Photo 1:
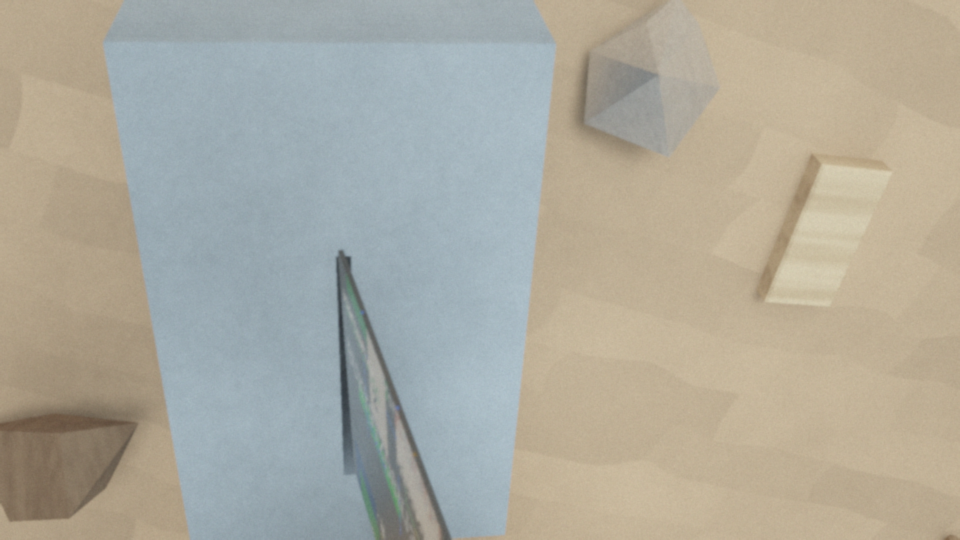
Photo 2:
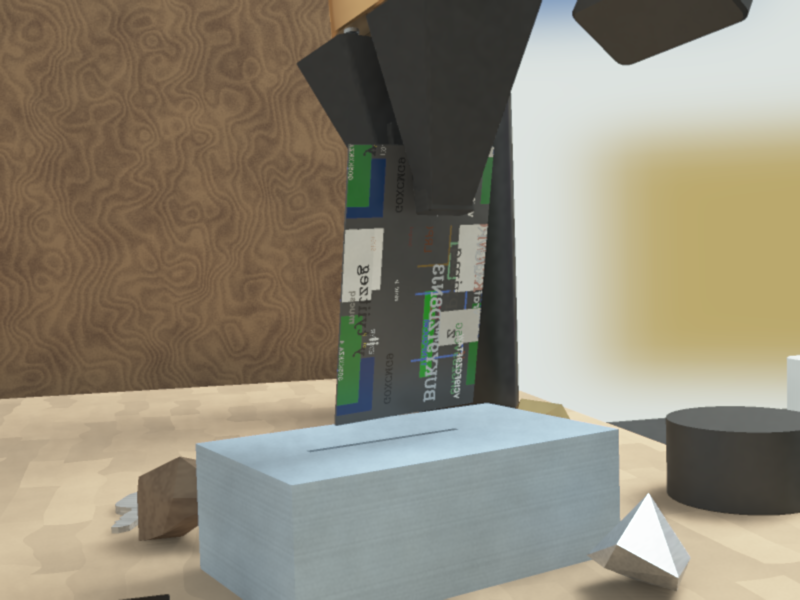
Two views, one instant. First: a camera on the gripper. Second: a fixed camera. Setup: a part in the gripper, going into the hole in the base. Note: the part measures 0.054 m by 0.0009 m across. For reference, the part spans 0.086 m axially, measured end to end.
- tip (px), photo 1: [349, 369]
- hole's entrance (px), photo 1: [347, 374]
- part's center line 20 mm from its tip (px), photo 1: [374, 445]
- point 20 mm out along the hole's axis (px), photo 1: [349, 447]
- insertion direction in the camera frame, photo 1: [-0.13, -0.57, 0.81]
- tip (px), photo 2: [406, 413]
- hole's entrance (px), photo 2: [386, 439]
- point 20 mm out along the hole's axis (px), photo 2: [384, 377]
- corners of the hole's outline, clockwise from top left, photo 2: [305, 450], [454, 428], [459, 429], [310, 452]
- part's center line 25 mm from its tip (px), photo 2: [411, 339]
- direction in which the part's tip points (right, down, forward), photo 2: [-0.06, 0.97, 0.22]
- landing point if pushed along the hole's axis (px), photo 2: [407, 436]
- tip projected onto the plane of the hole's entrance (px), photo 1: [348, 343]
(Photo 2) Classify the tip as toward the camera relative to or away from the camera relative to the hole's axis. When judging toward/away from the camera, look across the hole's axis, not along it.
away
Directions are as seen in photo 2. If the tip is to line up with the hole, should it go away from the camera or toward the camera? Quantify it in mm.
3.8 mm toward
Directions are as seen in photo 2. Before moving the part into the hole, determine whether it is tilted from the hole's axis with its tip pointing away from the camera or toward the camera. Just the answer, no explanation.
away
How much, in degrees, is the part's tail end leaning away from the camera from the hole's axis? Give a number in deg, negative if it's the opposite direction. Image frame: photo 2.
-9.8
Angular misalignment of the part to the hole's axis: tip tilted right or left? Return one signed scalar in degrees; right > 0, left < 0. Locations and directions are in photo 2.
-5.0
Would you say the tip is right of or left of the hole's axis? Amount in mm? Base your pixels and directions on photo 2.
6.9 mm right
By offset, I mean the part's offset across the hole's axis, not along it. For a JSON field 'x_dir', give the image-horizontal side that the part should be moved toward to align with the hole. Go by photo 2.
left
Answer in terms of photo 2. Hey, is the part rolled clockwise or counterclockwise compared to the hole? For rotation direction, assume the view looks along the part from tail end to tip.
counterclockwise
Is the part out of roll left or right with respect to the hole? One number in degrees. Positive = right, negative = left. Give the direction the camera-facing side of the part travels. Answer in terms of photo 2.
2.0
